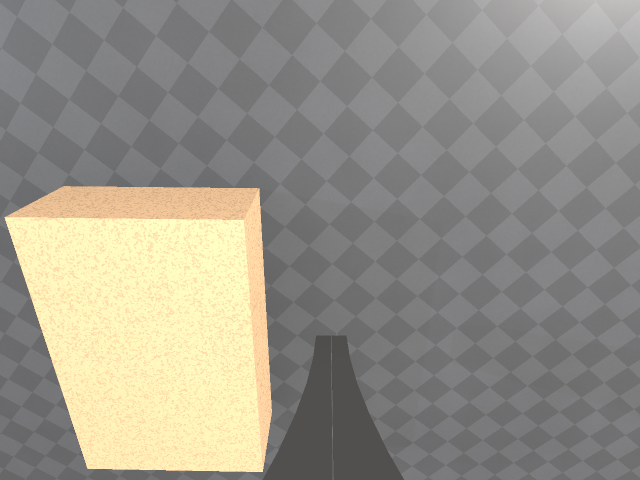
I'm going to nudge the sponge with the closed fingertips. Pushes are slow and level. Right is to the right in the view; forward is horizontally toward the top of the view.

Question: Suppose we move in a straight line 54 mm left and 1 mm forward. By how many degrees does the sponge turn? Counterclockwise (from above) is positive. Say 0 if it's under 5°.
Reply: 0
